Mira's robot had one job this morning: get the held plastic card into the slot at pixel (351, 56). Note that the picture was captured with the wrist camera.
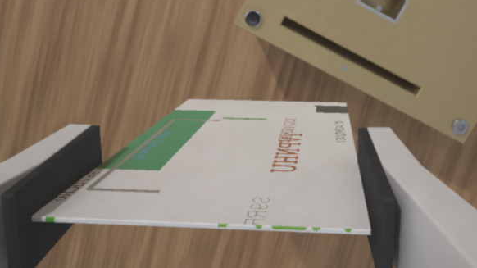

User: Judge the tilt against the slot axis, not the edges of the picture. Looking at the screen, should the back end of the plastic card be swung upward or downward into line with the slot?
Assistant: downward

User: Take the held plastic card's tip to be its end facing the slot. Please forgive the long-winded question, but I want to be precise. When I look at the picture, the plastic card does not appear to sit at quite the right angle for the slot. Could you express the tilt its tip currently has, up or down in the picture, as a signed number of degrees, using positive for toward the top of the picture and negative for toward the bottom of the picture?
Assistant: -4°

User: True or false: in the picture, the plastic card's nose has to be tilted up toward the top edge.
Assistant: True

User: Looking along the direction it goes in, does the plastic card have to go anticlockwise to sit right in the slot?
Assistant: No

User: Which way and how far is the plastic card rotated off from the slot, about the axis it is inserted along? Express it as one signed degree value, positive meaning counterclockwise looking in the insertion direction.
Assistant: +27°

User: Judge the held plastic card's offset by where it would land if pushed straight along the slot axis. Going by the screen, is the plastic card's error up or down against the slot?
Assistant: The error is down on the screen.

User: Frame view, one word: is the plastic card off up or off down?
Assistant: down

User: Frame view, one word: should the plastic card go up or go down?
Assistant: up

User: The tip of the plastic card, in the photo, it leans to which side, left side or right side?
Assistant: right

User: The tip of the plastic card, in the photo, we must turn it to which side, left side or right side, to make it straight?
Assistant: left

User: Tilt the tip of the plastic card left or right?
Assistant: Left

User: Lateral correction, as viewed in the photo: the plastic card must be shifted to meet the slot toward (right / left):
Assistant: Right

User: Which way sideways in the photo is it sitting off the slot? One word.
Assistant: left
